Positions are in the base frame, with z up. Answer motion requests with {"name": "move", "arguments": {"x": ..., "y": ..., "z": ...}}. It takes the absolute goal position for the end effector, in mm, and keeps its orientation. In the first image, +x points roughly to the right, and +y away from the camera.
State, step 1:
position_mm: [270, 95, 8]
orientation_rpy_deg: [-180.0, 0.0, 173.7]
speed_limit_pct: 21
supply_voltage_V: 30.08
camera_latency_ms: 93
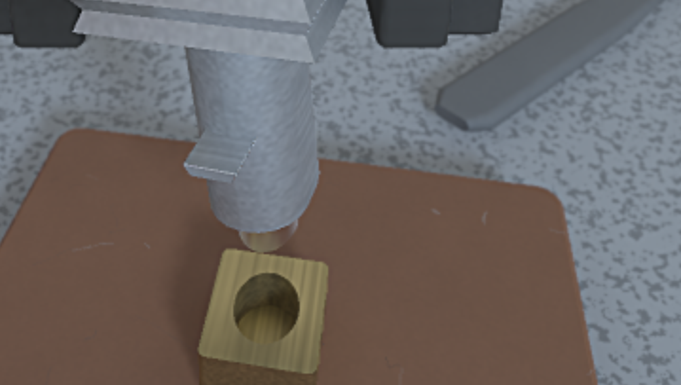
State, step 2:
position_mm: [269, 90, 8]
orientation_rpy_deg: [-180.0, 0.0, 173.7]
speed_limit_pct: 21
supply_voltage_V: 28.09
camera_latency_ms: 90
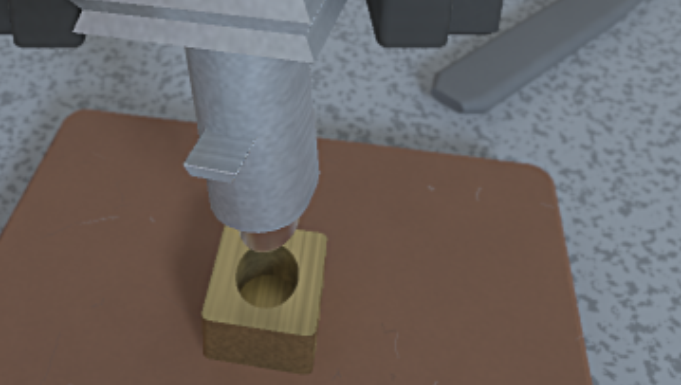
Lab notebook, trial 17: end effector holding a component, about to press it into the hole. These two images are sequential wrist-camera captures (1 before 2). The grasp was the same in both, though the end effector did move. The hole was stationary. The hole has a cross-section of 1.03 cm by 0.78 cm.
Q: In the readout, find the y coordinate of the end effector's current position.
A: 90

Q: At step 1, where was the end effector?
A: [270, 95, 8]

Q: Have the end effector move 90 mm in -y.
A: {"name": "move", "arguments": {"x": 269, "y": 0, "z": 8}}
